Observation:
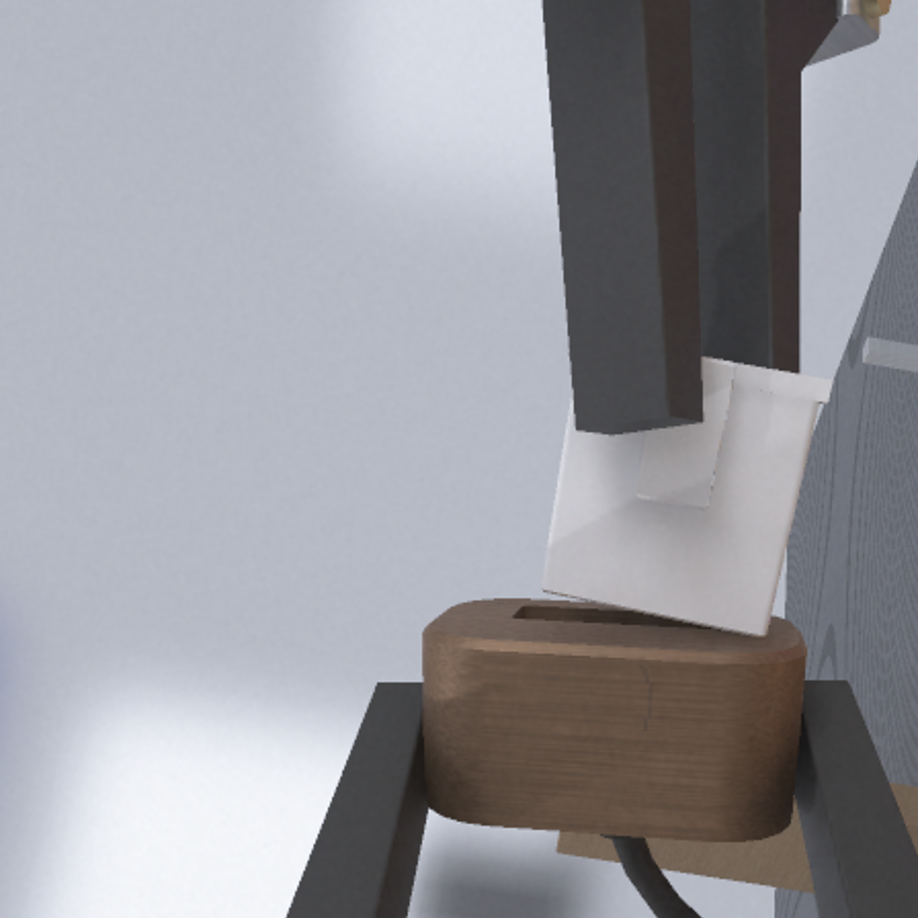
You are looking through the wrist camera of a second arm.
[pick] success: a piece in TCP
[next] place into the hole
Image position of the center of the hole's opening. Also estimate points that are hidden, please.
(625, 617)
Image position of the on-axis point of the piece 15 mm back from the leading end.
(684, 460)
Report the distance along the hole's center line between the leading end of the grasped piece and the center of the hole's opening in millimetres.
2 mm
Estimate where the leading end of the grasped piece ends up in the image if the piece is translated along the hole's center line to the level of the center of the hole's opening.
(654, 626)
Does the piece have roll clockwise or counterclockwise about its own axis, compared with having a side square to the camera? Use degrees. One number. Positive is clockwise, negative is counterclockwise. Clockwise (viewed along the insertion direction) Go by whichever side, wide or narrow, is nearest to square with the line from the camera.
6
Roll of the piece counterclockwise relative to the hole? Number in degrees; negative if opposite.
-4
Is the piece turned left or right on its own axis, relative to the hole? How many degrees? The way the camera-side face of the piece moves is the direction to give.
4 deg left
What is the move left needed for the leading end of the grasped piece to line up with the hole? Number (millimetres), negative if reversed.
3
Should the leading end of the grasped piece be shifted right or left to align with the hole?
Left
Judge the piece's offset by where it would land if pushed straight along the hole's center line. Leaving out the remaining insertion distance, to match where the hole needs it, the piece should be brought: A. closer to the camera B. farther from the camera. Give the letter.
B
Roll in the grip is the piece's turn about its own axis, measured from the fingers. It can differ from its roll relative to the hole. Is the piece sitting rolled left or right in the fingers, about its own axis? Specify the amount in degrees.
27 deg right
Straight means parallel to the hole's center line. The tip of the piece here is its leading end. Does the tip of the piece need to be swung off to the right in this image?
Yes.
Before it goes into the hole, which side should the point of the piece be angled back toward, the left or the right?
It should be angled back toward the right.
